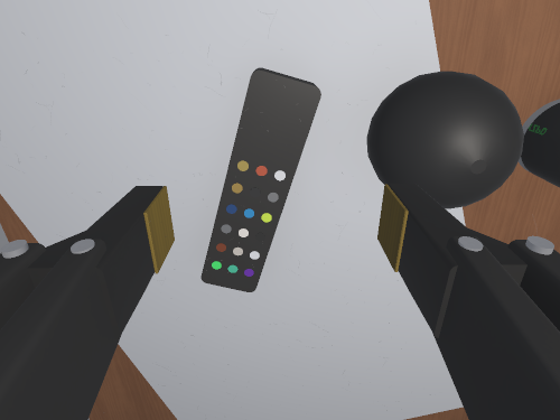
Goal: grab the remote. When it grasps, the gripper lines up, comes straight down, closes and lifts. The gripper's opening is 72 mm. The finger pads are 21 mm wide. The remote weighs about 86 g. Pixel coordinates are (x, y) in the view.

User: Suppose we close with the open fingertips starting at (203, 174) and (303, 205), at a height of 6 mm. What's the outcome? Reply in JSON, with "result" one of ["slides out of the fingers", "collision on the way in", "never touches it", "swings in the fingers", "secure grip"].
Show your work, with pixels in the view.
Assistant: Way in: clear.
The fingers overlap it by 11 mm from their tips.
Width at the pads: 42 mm
Once gripped, the pads press on it head-on.
Weight: about 86 g
Center of mass: (254, 192), 1 mm horizontally from the middle of where it's gripped
The pads can hold that.
Answer: {"result": "secure grip"}
